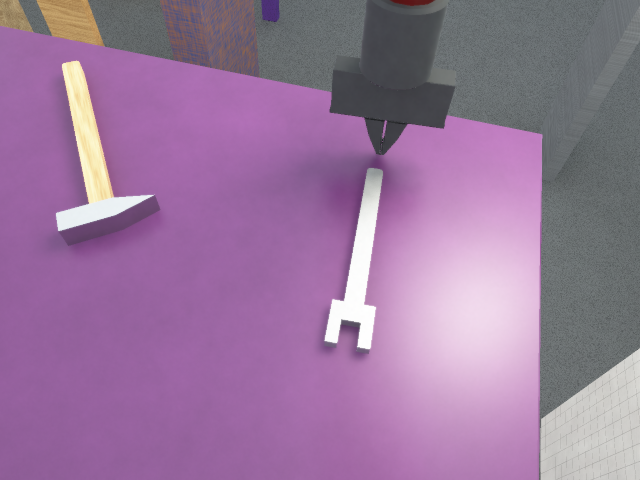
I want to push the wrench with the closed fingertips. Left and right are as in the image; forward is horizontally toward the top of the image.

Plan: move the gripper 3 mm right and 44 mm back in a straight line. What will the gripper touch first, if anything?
The wrench
